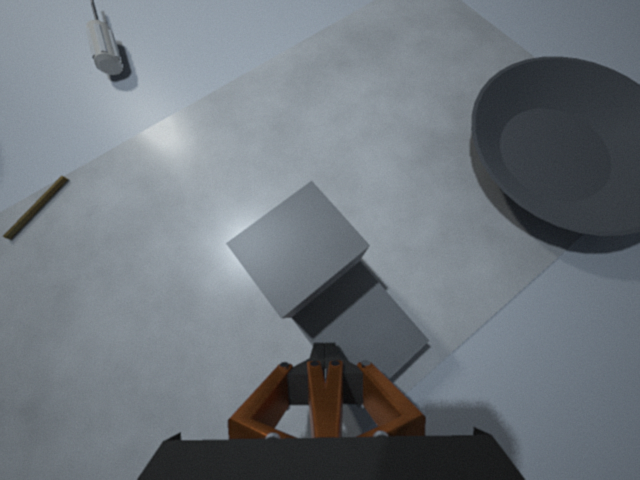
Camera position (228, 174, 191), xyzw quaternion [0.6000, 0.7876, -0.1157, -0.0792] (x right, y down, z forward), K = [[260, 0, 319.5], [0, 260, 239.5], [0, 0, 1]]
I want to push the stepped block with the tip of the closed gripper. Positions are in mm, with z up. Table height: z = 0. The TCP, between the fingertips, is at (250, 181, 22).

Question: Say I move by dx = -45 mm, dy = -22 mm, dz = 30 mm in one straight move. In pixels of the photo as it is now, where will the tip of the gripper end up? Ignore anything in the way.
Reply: (307, 265)

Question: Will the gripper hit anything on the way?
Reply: Yes

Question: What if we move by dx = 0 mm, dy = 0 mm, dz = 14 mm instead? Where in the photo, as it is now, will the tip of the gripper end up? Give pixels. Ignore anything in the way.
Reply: (324, 359)
